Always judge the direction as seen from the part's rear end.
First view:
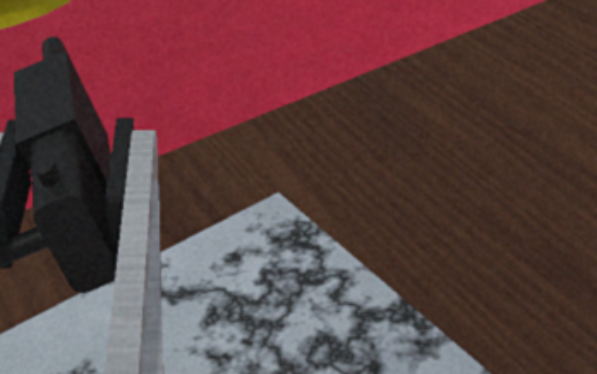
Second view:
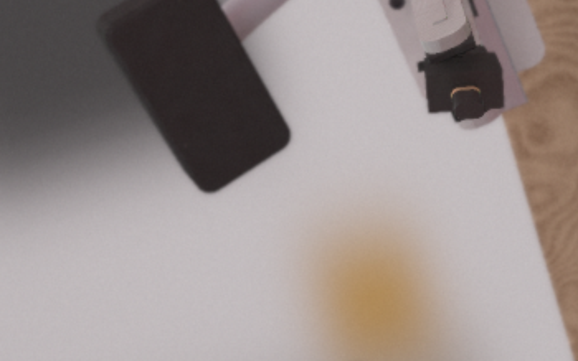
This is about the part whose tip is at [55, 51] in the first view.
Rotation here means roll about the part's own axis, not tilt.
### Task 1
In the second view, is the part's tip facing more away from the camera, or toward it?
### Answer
Toward

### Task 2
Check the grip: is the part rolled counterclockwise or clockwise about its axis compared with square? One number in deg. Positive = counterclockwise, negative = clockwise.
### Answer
19

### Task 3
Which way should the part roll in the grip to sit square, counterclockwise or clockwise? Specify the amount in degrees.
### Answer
Clockwise, 19 degrees
